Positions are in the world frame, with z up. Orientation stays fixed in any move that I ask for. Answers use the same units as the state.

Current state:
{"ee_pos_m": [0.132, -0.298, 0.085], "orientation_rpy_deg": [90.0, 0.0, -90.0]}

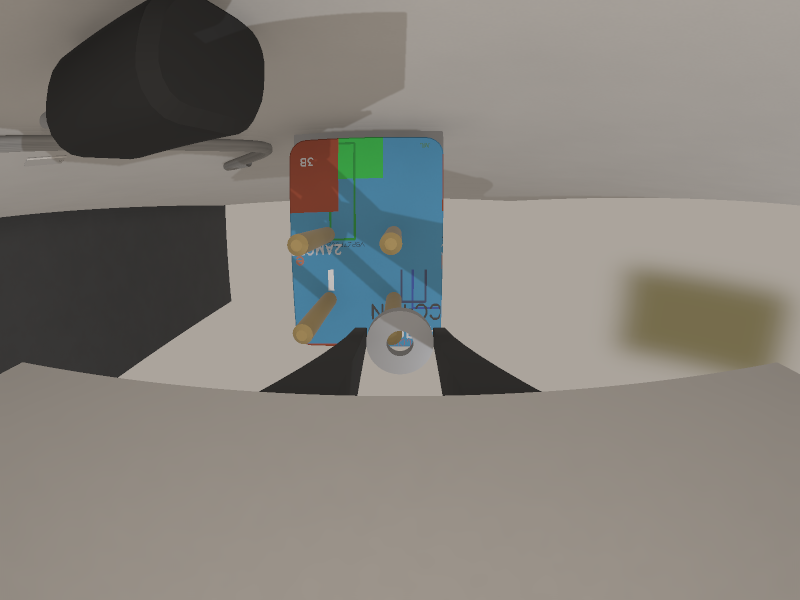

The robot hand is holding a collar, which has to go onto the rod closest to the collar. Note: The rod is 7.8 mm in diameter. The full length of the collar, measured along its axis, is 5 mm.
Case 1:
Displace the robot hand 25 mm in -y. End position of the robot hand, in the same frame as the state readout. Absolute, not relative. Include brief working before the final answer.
Now at [0.132, -0.298, 0.085]
Move by [0.000, -0.025, 0.000]
x: 0.132 + 0.000 = 0.132
y: -0.298 - 0.025 = -0.323
z: 0.085 + 0.000 = 0.085
Answer: [0.132, -0.323, 0.085]
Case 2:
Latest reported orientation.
[90.0, 0.0, -90.0]
